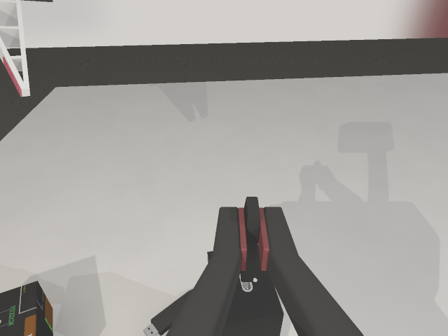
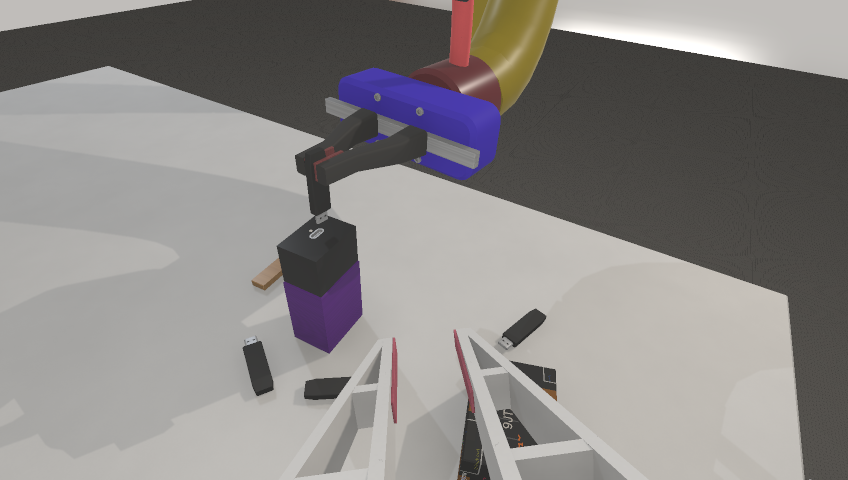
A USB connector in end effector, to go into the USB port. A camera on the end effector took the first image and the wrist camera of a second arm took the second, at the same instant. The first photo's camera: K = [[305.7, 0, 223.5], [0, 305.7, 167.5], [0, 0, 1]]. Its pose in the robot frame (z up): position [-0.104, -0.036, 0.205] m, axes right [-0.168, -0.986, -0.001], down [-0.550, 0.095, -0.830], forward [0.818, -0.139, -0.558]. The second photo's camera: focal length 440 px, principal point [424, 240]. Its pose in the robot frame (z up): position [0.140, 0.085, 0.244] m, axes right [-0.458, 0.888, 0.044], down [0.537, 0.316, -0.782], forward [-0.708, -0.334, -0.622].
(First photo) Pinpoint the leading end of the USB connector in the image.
[245, 280]
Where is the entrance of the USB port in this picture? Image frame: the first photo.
[245, 281]
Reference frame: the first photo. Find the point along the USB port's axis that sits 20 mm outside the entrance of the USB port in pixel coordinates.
[247, 252]
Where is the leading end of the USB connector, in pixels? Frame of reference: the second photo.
[322, 220]
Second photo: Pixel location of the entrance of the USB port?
[316, 233]
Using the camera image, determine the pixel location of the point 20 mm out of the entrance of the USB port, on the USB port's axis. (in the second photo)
[312, 205]
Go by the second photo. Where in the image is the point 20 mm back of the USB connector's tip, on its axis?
[318, 191]
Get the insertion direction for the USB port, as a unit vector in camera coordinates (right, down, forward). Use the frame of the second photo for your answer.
[-0.04, 0.78, 0.62]
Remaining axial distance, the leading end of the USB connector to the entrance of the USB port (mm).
7 mm
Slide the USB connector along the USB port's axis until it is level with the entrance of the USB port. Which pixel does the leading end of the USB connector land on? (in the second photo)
[323, 230]
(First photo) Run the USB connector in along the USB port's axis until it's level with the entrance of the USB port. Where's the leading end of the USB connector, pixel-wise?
[244, 290]
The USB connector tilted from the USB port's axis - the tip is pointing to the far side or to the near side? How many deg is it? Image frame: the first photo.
2 degrees to the far side
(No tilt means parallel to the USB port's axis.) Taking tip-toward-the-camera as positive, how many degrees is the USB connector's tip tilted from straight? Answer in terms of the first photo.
-2 degrees
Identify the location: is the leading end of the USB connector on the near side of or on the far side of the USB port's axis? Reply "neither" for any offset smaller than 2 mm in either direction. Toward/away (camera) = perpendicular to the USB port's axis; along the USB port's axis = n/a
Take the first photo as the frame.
Near side
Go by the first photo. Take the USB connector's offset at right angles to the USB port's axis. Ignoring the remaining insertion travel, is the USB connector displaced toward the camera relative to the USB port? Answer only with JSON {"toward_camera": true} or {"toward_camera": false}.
{"toward_camera": true}
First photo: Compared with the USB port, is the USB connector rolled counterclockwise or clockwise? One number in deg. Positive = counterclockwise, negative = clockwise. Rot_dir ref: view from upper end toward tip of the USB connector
-10
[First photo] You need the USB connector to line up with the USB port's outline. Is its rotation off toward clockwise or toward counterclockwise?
It's off toward clockwise.
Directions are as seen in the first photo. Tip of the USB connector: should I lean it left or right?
Right.
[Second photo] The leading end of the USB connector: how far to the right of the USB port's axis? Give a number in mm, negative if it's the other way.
4
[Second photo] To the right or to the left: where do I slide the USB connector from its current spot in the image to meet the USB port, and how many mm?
To the left, 4 mm
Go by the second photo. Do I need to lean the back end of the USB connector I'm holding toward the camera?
Yes.
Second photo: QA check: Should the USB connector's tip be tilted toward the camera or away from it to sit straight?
The tip should be tilted 2° away from the camera.
